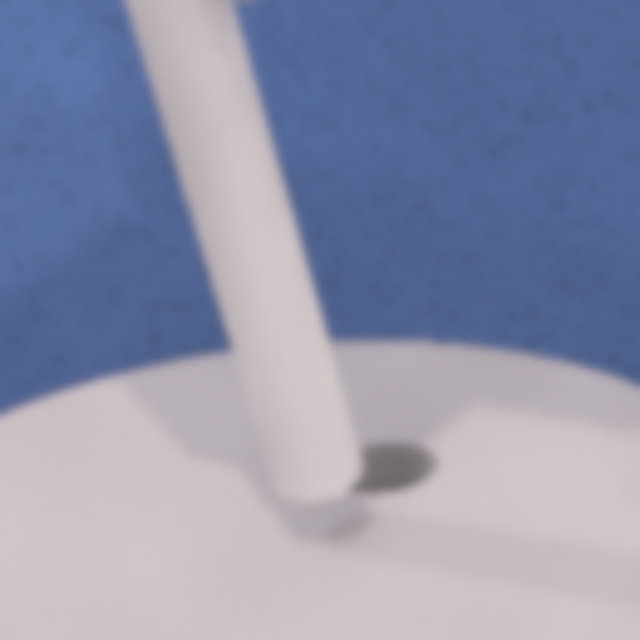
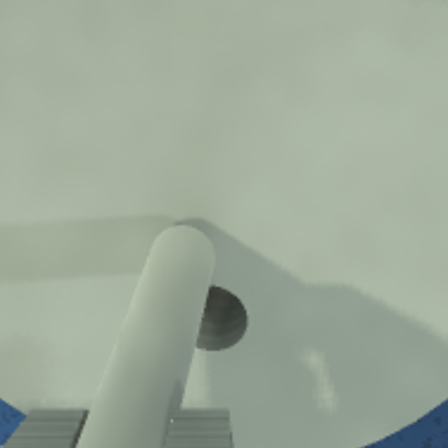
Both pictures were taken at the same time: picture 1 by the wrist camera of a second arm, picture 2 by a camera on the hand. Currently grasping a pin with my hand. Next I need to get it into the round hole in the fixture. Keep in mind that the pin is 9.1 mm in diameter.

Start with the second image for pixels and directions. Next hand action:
Swing the pin's tail end 10° away from the viewer, pivoting on its tip. Shift the pin 5.8 mm to the right and 13.0 mm away from the viewer. Then slide it straight in.
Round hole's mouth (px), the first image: (383, 467)
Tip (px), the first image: (320, 480)
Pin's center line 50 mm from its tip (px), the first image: (192, 47)
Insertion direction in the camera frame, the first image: [0.16, 0.88, 0.45]
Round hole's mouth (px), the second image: (210, 318)
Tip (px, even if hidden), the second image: (183, 254)
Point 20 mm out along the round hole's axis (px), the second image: (195, 391)
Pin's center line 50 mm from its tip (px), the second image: (139, 399)
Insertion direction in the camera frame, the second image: [0.01, -0.63, 0.78]
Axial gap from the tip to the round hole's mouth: 6.0 mm
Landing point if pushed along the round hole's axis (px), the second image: (188, 235)
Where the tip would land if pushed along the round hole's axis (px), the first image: (327, 531)
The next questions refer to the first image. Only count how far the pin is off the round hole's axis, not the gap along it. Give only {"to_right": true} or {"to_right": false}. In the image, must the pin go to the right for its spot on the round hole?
{"to_right": true}
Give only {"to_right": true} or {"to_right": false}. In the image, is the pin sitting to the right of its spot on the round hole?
{"to_right": false}
